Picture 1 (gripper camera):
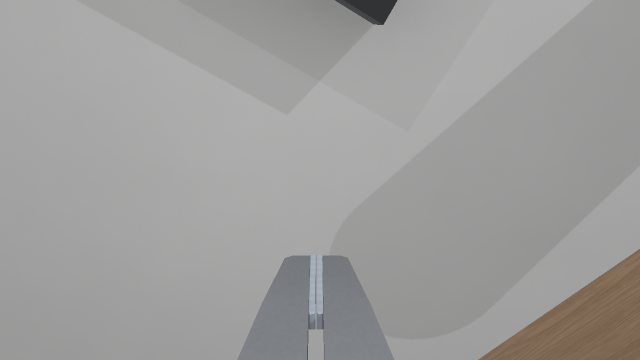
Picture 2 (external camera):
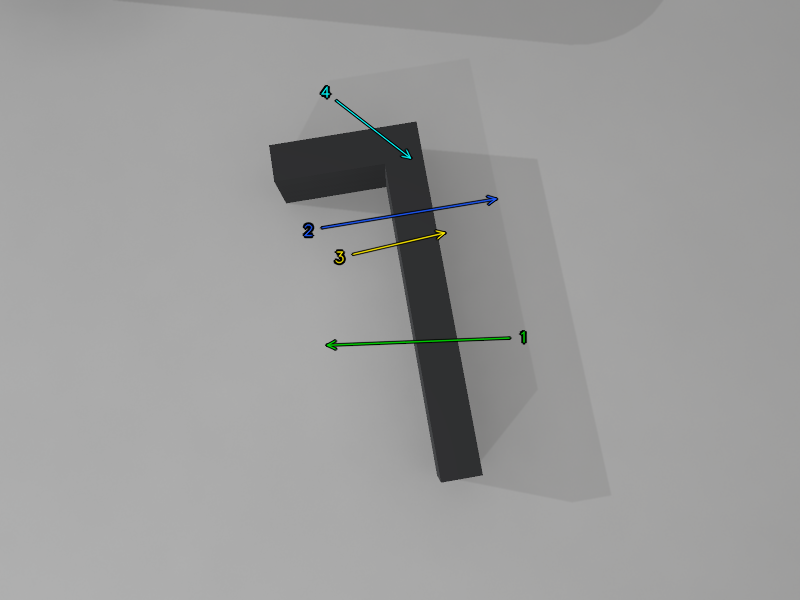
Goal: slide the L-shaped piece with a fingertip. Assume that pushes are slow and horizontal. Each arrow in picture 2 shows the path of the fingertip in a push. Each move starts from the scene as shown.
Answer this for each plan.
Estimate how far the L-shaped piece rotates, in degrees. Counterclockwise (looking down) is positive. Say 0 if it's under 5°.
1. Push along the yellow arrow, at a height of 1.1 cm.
-15
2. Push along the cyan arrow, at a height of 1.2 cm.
-11
